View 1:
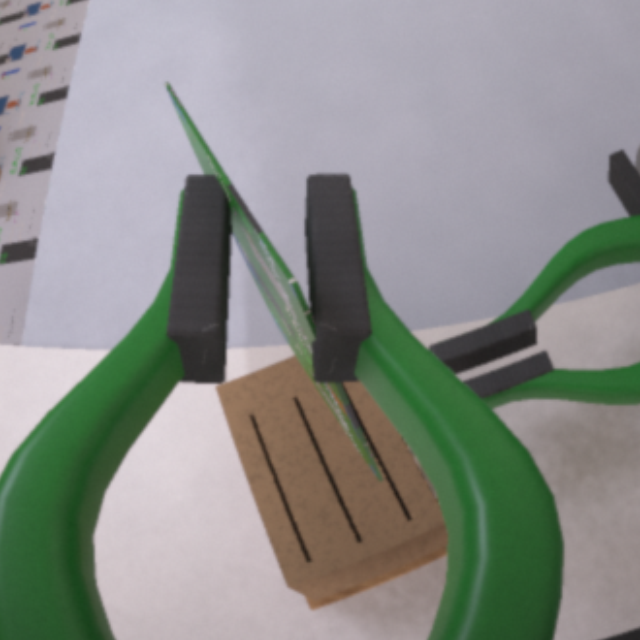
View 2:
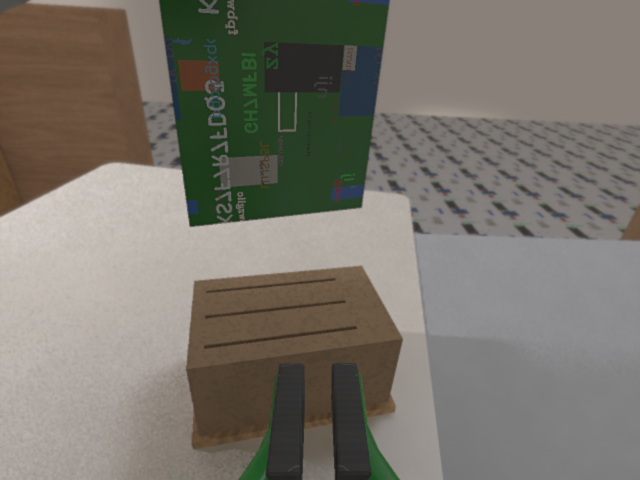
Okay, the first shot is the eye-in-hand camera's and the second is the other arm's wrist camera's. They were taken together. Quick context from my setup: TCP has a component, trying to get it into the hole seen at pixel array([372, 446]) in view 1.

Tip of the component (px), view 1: (325,398)
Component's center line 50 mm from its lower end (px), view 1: (274,292)
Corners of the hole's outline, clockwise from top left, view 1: (337,381), (341,379), (411,516), (407,518)
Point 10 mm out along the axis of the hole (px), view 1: (367,435)
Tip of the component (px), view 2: (281,216)
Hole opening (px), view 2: (283,336)
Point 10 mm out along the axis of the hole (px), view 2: (283,315)
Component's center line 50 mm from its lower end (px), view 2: (284,29)
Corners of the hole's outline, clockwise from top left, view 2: (206,344), (353,326), (354,328), (206,348)
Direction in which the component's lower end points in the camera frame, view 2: [-0.06, 0.85, 0.52]
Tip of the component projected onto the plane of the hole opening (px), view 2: (281,325)
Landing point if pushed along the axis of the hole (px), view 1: (354,453)

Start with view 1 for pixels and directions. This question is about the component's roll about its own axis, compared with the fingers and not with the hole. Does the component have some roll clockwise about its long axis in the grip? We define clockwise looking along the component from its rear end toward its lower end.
No

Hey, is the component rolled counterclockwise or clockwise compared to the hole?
Counterclockwise

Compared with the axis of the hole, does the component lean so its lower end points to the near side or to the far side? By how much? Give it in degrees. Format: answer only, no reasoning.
Near side, 0.4°

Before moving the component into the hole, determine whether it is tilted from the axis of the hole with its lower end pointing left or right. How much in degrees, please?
Left, 0.5°

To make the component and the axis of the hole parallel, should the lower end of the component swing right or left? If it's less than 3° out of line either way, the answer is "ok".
ok

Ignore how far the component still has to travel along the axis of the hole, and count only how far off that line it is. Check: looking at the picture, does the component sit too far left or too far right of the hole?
Too far left

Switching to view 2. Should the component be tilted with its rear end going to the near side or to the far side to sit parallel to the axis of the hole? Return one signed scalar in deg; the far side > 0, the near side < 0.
+0.4
